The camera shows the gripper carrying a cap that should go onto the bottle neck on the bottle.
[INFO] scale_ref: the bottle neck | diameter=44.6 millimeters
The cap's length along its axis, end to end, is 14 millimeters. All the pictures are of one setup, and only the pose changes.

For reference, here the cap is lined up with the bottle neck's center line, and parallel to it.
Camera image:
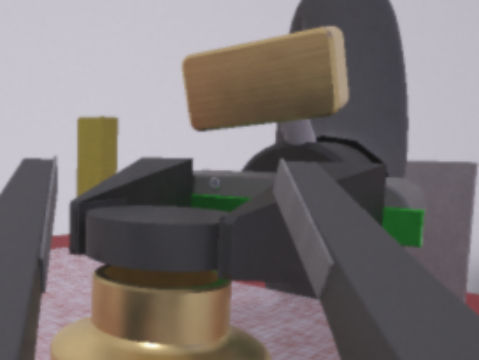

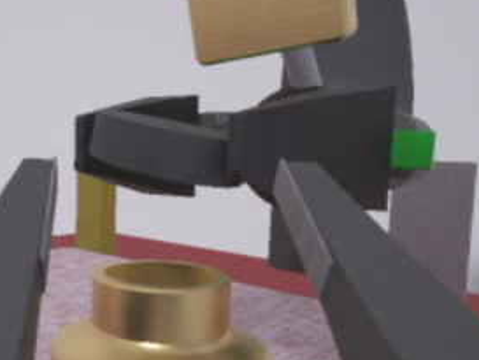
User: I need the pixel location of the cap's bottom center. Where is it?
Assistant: (164, 167)

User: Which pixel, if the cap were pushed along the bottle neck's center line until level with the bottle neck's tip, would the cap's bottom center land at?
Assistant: (160, 273)

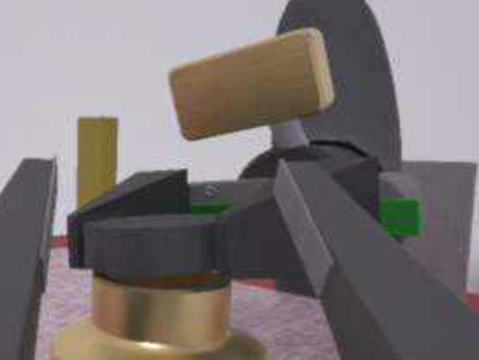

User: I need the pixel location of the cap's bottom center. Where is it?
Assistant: (161, 262)

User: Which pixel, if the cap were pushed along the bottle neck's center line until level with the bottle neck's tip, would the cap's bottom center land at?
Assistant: (160, 273)

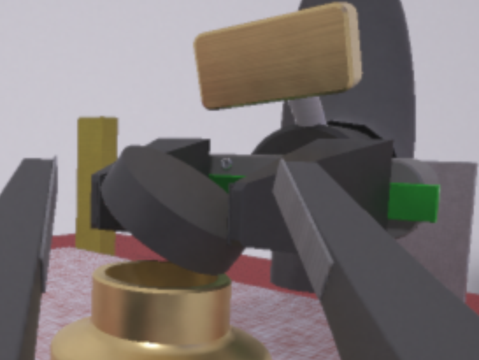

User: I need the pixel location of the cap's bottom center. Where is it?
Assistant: (166, 223)

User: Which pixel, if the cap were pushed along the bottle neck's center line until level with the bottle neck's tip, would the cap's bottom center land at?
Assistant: (164, 271)

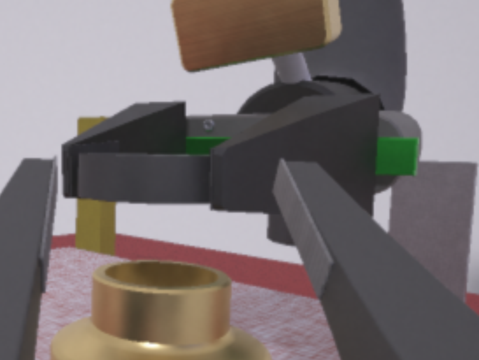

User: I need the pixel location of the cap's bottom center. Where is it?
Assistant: (153, 197)

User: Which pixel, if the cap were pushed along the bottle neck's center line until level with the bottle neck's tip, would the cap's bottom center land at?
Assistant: (151, 271)

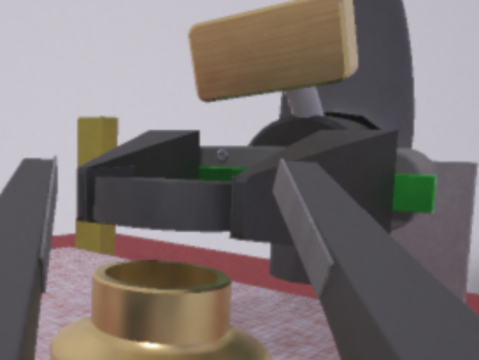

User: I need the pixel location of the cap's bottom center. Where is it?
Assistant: (170, 222)

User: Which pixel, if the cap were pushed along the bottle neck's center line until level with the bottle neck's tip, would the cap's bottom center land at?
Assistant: (168, 274)

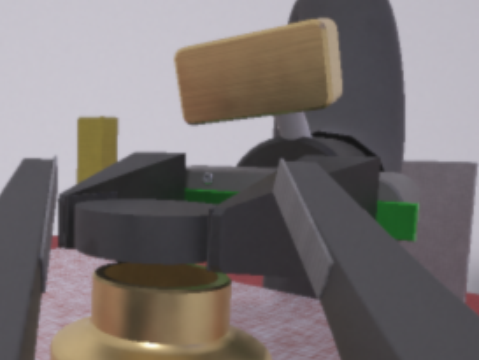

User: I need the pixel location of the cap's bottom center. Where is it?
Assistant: (151, 248)

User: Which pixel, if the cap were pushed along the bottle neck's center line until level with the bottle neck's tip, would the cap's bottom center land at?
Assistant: (150, 274)

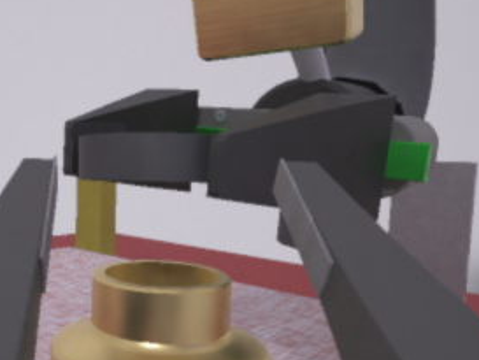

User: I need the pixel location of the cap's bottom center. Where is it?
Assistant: (155, 181)

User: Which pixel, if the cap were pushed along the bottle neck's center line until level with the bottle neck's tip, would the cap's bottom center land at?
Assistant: (152, 273)
